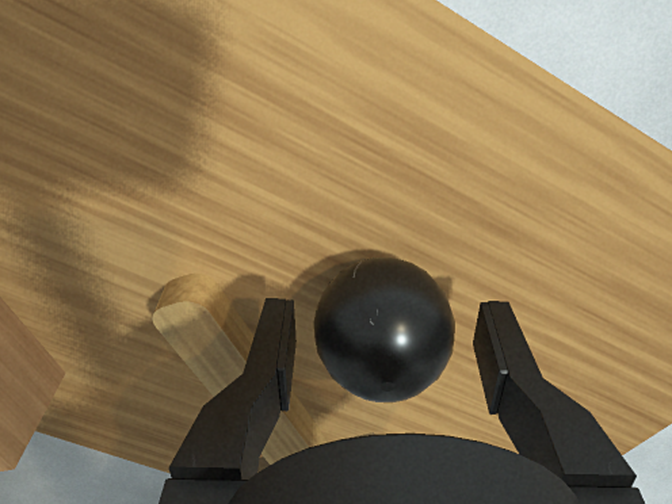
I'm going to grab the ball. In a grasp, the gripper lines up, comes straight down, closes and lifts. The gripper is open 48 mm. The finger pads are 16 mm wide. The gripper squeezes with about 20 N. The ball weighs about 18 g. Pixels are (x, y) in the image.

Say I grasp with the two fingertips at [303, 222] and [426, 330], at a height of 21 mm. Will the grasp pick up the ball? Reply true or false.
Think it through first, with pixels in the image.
Way in: a finger hits the ball at [411, 391].
Answer: false
